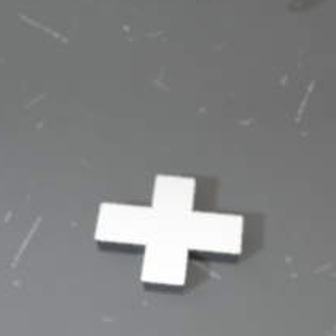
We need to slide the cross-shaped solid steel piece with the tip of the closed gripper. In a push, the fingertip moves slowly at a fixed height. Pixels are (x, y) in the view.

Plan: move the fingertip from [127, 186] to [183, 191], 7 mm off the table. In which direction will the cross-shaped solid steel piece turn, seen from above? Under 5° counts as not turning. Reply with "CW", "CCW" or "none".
CW
